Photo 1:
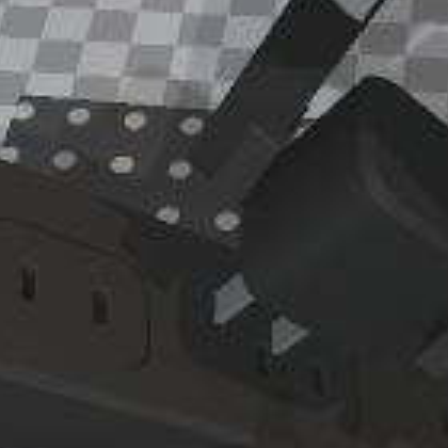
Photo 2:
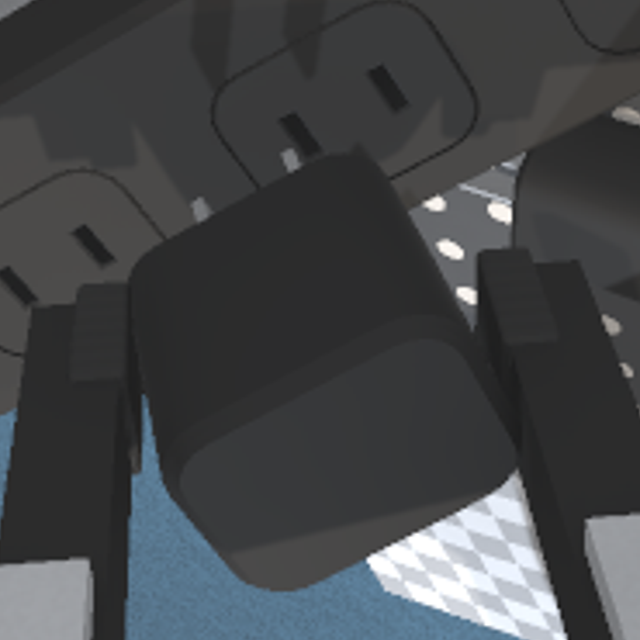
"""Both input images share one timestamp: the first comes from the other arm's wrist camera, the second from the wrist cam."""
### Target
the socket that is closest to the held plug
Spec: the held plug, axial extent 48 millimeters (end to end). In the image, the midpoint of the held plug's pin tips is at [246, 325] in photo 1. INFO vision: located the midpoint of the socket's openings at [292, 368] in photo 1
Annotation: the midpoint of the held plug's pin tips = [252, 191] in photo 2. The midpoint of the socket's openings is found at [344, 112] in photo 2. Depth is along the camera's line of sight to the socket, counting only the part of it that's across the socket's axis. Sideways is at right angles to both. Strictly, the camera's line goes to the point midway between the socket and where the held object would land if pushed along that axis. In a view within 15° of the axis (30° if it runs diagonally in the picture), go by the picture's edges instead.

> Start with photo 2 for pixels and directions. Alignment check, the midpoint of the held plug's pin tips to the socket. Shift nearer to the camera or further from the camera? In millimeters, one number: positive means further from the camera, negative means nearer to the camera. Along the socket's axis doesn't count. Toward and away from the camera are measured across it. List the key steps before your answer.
Photo 2: leading end at [252, 191], socket at [344, 112]
Photo 1: leading end at [246, 325], socket at [292, 368]
Let g be the gap along the axis, d the offset away from photo 2's camera, and s the offset to the right in photo 2
s ≈ -12.8 mm
In photo 2 it looks 7.4 mm out along the axis: 0.54 g + 0.84 d + 0.06 s = 7.4
In photo 1 it looks -0.5 mm out along the axis: 0.75 g - 0.64 d + 0.16 s = -0.5
Solving: g = 6.7 mm, d = 5.4 mm
Answer: -5.4
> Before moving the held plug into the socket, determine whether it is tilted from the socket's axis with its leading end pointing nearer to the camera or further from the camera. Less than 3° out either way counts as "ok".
ok
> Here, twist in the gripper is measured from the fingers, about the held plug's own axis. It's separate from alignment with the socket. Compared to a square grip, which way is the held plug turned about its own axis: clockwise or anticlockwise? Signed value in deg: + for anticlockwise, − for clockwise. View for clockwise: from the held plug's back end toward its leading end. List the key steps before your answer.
Across its leading end, its midline runs from [202, 218] to [302, 164]
Square in the fingers, that would run from [196, 201] to [307, 181]
So it's rolled about 22° anticlockwise
Answer: 22
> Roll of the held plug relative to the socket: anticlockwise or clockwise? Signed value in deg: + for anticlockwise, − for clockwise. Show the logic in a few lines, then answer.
Across its leading end, its midline runs from [202, 218] to [302, 164]
Matched to the socket, that would run from [204, 221] to [300, 161]
So it's rolled about 5° clockwise
Answer: -5
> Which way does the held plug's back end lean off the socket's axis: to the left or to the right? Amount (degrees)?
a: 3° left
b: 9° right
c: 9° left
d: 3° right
b
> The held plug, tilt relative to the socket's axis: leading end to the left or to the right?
left
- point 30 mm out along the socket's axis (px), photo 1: [384, 273]
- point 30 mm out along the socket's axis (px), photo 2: [373, 261]
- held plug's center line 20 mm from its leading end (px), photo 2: [287, 289]
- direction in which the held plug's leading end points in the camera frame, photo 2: [-0.17, -0.48, 0.86]
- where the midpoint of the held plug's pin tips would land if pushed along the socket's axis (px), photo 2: [249, 161]
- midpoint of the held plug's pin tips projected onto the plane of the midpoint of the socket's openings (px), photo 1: [228, 345]
